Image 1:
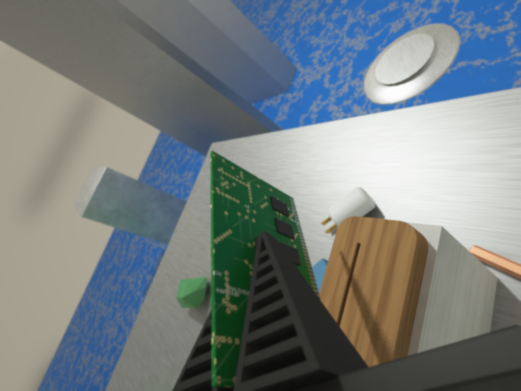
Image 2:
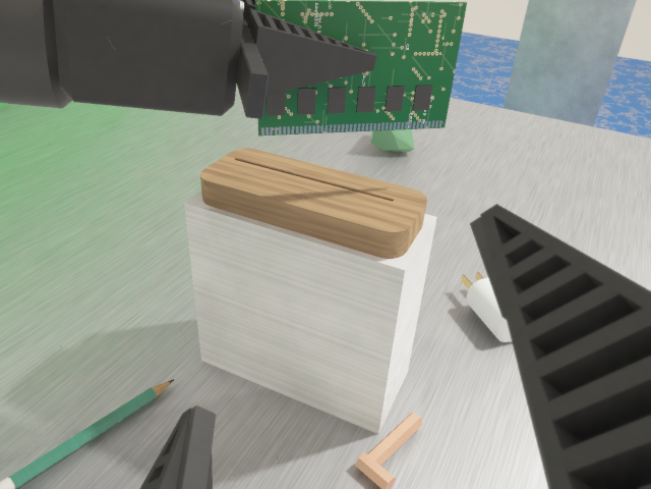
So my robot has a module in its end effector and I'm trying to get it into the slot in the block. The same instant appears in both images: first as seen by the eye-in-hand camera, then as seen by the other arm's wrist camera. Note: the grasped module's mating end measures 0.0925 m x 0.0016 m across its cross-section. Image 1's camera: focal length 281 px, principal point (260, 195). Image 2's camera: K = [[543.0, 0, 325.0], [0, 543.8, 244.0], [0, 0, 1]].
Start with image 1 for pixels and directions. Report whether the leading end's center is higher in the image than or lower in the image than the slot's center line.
Higher
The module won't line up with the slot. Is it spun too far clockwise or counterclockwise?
It's spun 38° too far counterclockwise.
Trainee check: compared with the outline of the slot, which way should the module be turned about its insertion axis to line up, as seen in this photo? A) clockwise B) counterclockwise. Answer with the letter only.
A
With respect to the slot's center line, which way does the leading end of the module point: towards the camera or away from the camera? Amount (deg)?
0°
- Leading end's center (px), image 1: (311, 271)
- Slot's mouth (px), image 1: (336, 329)
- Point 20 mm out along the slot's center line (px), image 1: (313, 324)
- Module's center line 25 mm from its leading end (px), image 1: (275, 257)
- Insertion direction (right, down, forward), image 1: [0.72, 0.39, 0.57]
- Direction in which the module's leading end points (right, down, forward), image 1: [0.72, 0.39, 0.57]
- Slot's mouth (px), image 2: (309, 178)
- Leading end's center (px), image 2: (354, 131)
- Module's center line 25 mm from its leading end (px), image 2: (359, 79)
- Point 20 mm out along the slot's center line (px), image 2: (310, 142)
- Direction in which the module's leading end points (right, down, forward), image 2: [-0.05, 0.83, 0.56]
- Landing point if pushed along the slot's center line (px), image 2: (350, 188)
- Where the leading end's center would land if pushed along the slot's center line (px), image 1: (347, 284)
